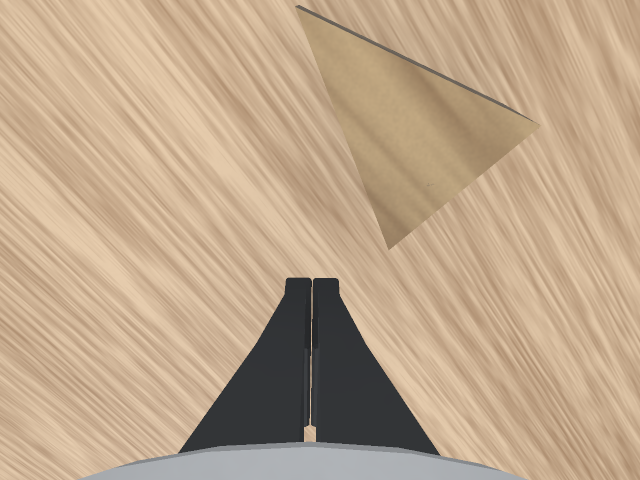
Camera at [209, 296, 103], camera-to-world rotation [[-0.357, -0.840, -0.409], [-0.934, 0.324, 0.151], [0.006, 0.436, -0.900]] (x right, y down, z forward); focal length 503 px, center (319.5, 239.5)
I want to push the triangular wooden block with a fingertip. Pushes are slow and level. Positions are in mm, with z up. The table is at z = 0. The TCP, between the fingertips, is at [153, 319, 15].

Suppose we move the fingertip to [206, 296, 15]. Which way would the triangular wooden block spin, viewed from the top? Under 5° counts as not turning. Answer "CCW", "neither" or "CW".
CW

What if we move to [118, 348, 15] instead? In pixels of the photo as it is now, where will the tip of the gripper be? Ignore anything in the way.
[254, 463]

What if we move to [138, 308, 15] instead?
[382, 354]

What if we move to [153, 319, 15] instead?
[311, 315]

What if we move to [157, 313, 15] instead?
[332, 292]

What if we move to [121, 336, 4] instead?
[295, 409]
